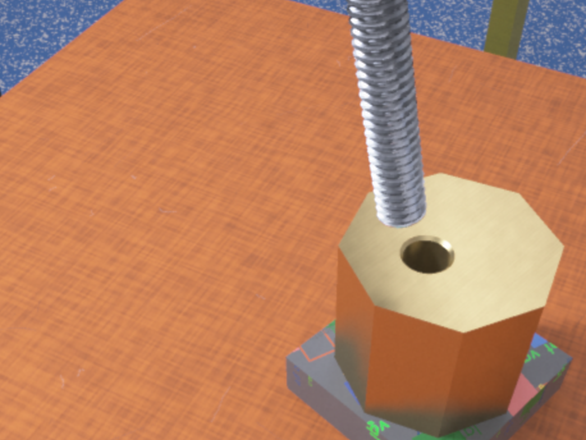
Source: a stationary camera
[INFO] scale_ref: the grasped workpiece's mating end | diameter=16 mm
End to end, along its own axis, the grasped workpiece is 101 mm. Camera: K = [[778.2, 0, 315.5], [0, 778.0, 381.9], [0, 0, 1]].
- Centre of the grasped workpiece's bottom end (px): [402, 213]
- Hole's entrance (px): [427, 254]
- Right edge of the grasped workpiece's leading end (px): [424, 212]
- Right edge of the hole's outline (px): [451, 257]
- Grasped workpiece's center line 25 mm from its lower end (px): [393, 144]
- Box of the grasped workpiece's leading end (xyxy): [379, 199, 424, 228]
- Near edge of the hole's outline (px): [425, 271]
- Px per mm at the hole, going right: 2.9
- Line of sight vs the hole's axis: 46 degrees
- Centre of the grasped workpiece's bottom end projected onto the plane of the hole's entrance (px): [395, 265]
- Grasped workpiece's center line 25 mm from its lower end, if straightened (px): [410, 147]

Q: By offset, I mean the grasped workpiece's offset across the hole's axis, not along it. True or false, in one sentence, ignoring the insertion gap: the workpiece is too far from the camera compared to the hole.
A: False, it is not too far from the camera.

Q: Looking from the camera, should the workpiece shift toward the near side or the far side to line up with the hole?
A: Far side

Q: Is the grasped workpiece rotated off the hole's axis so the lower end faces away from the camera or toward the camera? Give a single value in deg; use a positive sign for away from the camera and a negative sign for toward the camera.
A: -3

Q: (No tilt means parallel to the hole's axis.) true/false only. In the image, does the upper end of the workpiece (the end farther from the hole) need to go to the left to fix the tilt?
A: false
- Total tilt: 12 degrees
